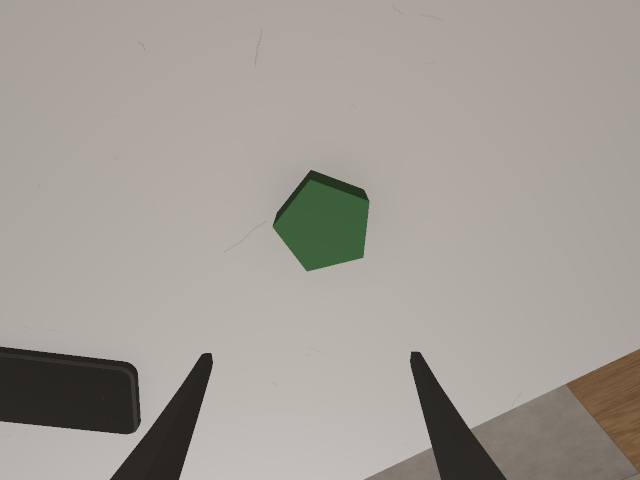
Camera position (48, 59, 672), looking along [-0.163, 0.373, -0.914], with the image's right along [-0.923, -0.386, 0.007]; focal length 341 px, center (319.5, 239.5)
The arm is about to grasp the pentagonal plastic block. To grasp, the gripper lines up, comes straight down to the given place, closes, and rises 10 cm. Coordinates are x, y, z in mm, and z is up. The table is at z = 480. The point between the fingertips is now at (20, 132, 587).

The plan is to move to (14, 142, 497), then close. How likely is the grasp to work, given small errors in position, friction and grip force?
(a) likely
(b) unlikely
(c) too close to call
c

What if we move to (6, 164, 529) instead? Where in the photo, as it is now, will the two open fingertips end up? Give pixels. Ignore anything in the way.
(252, 327) and (375, 327)

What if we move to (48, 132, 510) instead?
(200, 233) and (324, 232)

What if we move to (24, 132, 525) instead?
(239, 262) and (370, 261)
